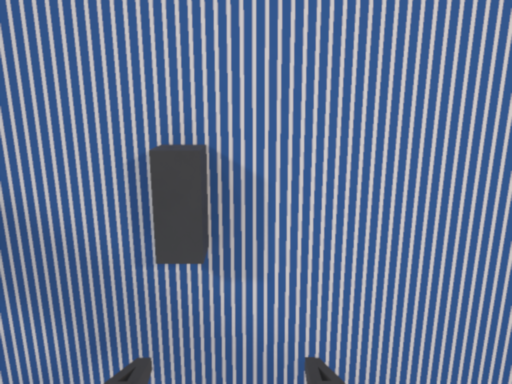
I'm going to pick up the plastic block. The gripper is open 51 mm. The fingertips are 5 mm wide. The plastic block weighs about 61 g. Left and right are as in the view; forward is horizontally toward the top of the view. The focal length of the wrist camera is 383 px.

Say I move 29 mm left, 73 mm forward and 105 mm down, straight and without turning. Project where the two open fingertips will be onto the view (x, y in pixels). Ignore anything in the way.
[141, 123] and [233, 123]

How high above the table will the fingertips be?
43 mm

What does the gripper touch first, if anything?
Nothing
